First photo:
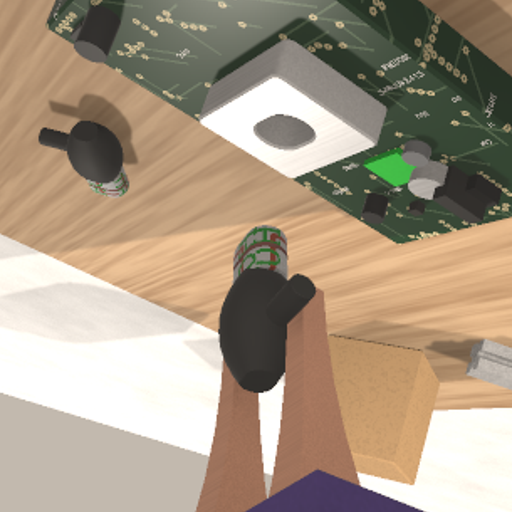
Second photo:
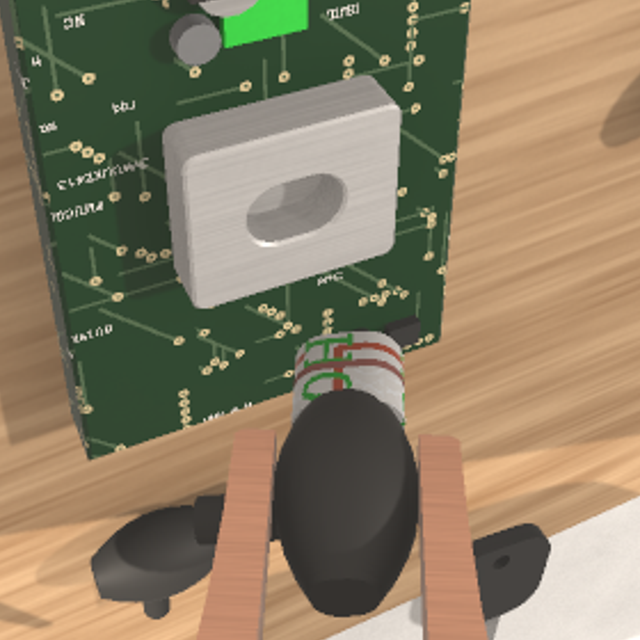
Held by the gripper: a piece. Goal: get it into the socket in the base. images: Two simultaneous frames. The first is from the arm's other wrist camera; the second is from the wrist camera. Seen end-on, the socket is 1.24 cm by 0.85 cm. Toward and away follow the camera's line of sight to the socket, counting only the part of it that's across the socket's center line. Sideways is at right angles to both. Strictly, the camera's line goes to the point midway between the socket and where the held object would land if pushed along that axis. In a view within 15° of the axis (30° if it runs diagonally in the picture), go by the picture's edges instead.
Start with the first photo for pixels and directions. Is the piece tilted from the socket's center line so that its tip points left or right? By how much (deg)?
12° left

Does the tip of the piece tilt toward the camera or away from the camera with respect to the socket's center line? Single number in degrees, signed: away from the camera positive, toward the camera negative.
24

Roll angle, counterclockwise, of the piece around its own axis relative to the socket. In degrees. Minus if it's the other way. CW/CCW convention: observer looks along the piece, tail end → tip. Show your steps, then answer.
Across its tip, its midline runs from [242, 239] to [277, 252]
Matched to the socket, that would run from [244, 237] to [275, 254]
So it's rolled about 9° counterclockwise
Answer: 9

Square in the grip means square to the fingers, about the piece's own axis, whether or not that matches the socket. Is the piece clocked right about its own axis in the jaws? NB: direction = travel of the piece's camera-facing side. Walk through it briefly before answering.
Across its tip, its midline runs from [242, 239] to [277, 252]
Square in the fingers, that would run from [244, 237] to [275, 254]
So it's rolled about 9° left
Answer: no

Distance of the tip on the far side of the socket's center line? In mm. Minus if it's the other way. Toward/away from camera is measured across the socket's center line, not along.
-3.9

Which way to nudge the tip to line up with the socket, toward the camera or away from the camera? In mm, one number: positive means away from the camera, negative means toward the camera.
3.9
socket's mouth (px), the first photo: [284, 132]
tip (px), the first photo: [260, 246]
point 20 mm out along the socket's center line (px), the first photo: [251, 233]
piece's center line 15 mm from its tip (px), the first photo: [259, 316]
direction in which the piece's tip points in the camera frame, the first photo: [0.00, -0.80, 0.60]
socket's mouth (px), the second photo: [297, 210]
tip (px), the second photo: [349, 356]
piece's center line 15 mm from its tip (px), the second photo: [346, 476]
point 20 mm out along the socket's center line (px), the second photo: [374, 322]
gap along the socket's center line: 23.3 mm
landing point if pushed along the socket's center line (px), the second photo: [262, 219]
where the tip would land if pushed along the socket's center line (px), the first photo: [299, 126]

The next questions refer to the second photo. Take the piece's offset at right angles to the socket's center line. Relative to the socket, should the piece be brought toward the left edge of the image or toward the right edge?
It should be brought toward the right edge.

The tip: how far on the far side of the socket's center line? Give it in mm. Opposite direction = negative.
-1.9

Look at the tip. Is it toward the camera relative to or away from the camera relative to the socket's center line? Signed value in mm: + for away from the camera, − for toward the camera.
-1.9
